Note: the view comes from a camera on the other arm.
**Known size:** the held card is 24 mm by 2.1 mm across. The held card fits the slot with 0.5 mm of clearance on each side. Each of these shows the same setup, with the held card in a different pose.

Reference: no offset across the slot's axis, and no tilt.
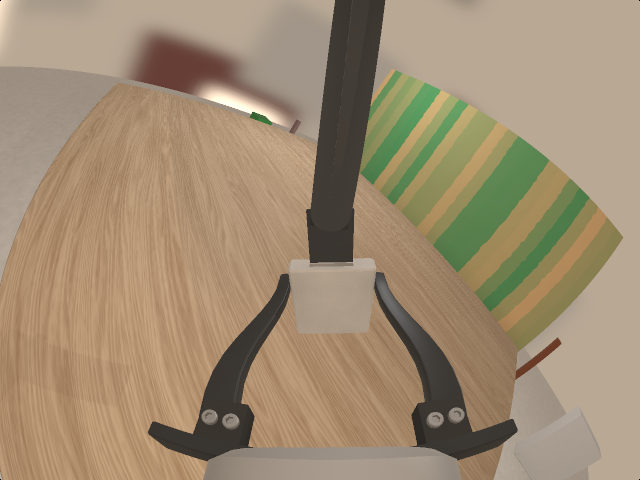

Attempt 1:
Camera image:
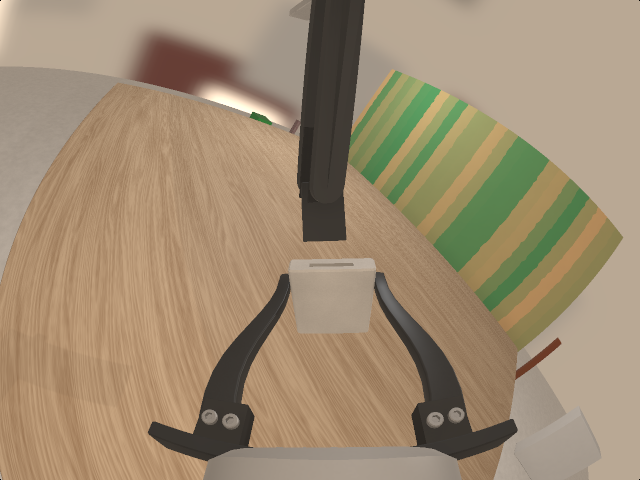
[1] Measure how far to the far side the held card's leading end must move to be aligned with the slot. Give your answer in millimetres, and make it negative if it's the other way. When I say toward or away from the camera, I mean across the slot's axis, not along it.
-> -0.2
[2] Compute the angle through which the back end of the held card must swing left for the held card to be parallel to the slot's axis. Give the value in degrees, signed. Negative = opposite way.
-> -2
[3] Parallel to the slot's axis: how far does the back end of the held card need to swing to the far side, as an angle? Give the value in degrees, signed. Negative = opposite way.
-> -34

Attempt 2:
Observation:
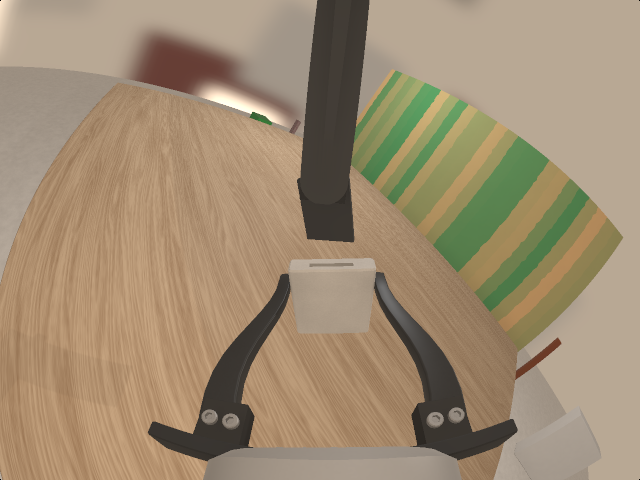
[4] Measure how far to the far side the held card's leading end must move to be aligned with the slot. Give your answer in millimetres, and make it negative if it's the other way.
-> 8.0
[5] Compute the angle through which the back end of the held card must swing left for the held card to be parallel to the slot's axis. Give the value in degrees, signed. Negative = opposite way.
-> -5
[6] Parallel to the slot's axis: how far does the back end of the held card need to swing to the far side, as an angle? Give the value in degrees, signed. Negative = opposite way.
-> 2

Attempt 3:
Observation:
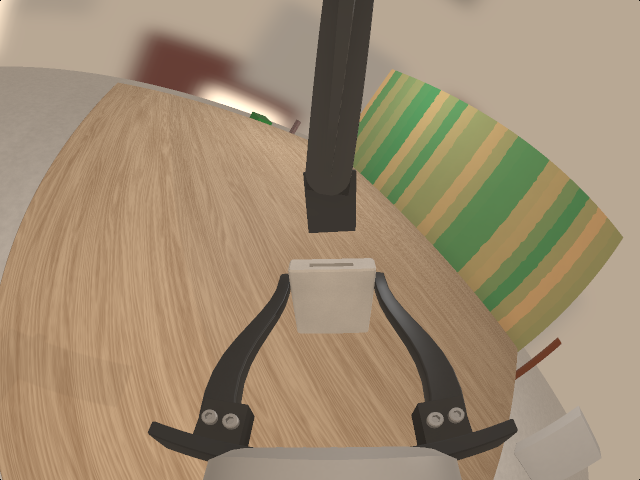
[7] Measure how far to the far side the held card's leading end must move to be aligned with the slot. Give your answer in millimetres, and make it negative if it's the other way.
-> 2.4
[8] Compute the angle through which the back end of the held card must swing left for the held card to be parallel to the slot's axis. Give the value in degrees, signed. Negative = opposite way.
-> -1
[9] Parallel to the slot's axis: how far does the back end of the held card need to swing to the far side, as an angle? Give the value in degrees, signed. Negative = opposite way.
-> 3

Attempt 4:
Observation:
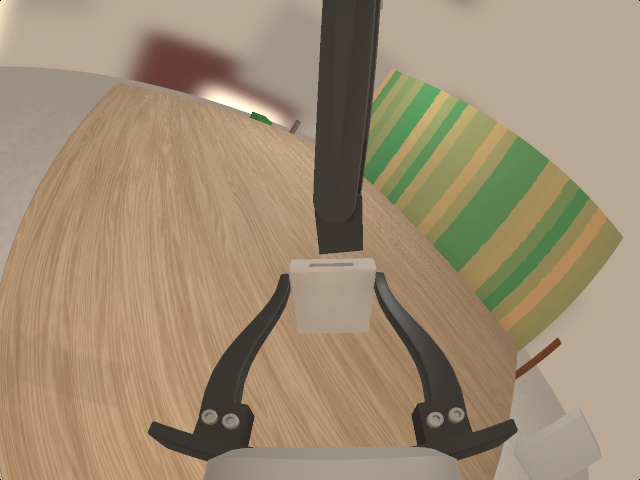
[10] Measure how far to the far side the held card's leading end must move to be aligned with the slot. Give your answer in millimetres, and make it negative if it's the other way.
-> -0.4
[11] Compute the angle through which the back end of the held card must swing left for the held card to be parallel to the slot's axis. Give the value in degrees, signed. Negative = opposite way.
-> -3
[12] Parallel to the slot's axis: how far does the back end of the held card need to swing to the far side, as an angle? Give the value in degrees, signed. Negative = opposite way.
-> 0

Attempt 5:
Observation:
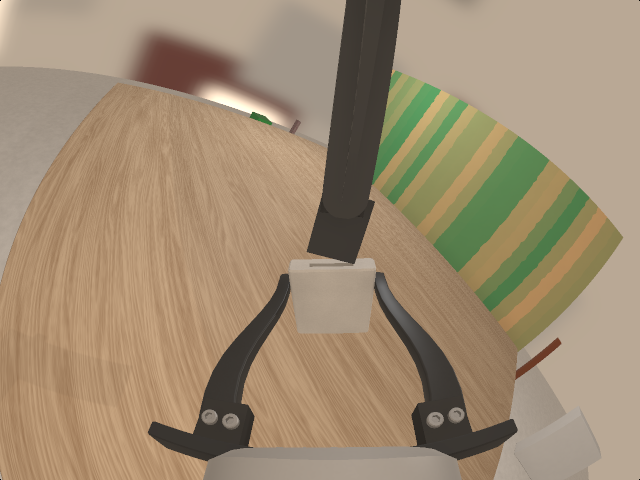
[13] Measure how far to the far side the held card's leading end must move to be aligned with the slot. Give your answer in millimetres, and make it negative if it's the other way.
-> 14.9
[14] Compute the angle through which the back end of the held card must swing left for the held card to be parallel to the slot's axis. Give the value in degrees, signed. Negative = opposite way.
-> 17
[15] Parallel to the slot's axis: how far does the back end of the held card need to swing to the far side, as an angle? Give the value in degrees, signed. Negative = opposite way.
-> -12

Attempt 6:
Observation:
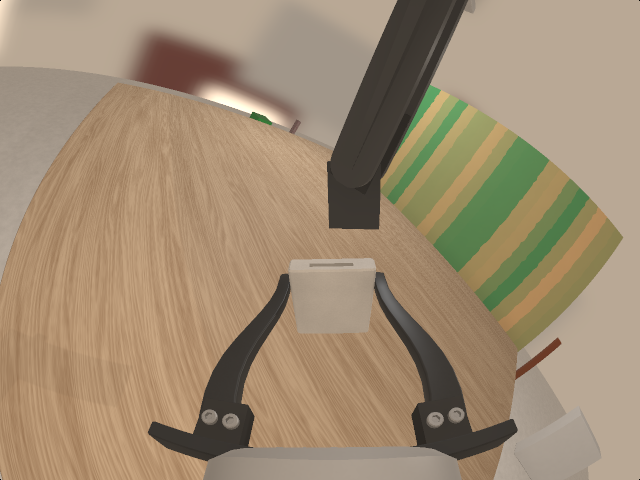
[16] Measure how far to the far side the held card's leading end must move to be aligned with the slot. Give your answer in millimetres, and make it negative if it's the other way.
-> 8.3
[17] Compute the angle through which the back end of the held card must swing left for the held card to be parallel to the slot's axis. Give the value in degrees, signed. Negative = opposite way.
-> -1
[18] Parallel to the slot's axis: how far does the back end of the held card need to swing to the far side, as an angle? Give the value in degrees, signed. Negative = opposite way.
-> -7

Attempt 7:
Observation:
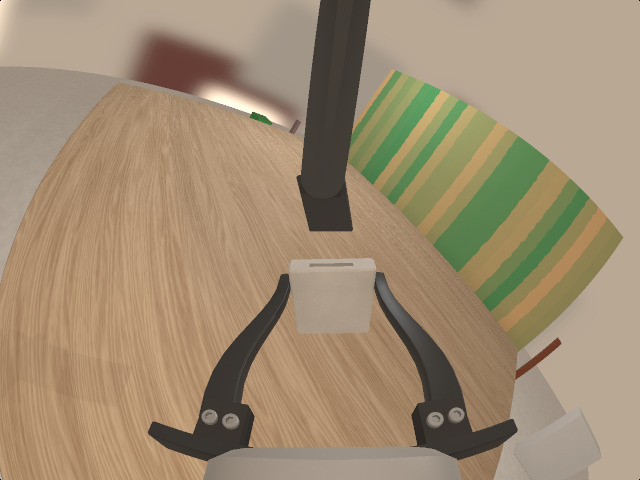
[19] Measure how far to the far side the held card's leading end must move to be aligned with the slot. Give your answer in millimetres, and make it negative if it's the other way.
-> -3.0
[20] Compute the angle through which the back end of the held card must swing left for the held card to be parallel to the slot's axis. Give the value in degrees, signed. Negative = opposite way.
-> -9
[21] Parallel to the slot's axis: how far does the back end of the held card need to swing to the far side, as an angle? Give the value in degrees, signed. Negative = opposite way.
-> 2
